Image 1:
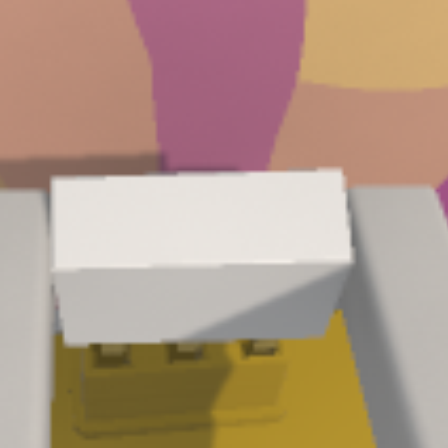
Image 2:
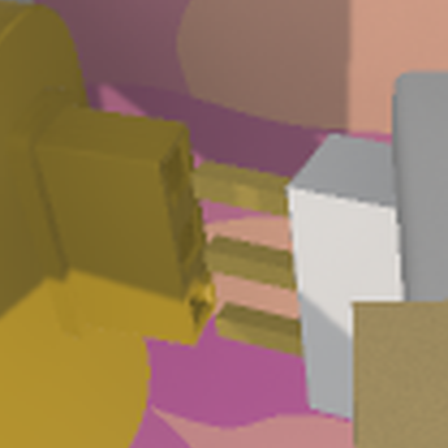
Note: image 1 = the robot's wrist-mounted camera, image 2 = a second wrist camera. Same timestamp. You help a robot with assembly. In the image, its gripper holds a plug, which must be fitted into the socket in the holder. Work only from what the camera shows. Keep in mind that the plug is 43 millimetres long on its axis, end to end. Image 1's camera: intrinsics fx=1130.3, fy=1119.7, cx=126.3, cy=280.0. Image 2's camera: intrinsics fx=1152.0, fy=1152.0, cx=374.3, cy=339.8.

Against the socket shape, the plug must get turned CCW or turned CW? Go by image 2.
CCW

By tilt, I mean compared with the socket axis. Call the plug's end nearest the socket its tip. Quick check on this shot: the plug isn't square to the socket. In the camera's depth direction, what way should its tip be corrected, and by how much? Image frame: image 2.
Toward the camera, 7°

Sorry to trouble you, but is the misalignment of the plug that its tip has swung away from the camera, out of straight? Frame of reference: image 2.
Yes

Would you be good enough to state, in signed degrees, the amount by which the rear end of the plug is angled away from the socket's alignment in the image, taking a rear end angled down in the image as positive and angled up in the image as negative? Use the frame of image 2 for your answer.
+3°

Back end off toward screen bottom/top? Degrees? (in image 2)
Toward screen bottom, 3°

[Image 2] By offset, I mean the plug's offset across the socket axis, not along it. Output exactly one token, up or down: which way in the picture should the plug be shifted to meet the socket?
up
